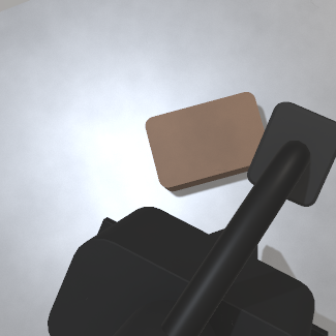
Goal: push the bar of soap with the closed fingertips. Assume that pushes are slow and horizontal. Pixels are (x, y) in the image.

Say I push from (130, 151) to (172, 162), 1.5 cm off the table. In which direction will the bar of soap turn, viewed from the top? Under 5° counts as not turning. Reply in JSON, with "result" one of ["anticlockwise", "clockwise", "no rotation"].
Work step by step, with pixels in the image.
In the image, it goes mostly right.
The center of mass is at (208, 142).
The push's line passes below the center of mass.
Pushing right, below the center of mass, turns it counterclockwise.
Answer: {"result": "anticlockwise"}
